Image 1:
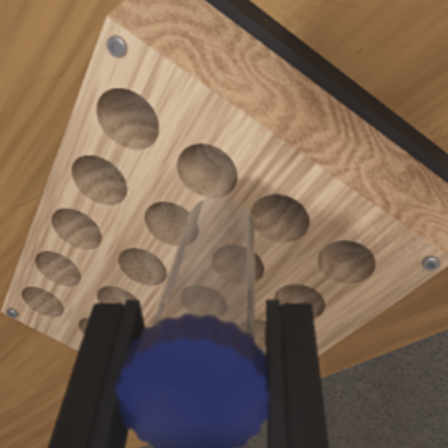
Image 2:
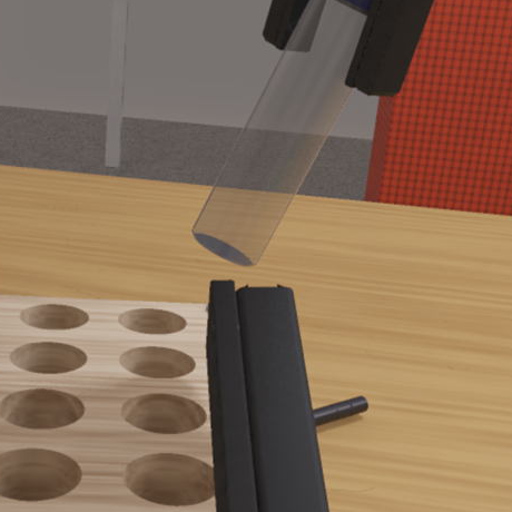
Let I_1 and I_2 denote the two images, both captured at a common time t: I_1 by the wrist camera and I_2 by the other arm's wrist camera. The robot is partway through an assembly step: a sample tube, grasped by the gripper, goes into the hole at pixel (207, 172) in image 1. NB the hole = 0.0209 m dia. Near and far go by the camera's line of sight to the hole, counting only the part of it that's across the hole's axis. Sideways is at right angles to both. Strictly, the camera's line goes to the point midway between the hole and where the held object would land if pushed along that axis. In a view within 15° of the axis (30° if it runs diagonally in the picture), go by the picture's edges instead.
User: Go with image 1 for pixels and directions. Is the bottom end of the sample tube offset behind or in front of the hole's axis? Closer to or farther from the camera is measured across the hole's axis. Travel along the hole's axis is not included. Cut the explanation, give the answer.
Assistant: In front
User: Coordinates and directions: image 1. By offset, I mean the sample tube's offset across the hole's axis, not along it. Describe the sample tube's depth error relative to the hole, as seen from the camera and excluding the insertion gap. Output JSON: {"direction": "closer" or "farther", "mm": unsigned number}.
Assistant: {"direction": "closer", "mm": 12.2}
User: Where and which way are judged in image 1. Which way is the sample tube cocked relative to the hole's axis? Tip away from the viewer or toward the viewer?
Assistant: Away
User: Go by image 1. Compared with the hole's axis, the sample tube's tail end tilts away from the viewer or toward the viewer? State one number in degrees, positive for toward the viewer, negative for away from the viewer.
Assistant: 21.6
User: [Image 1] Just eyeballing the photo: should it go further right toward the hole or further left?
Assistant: It should go further left.
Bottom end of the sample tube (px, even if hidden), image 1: (220, 228)
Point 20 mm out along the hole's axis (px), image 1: (189, 208)
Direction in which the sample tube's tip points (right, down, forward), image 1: [0.00, -0.48, 0.87]
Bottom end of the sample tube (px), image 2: (223, 249)
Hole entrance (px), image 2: (157, 361)
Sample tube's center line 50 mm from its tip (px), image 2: (320, 66)
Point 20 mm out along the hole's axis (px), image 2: (162, 292)
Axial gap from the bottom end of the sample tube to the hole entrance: 35.4 mm
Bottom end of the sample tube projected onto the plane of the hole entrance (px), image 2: (210, 377)
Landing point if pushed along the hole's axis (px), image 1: (249, 158)
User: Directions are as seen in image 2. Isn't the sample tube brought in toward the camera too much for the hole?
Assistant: Yes
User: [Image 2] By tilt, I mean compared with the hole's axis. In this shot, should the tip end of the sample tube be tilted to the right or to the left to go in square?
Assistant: It should be tilted to the right.
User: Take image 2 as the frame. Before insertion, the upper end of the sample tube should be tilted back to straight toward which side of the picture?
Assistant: Left
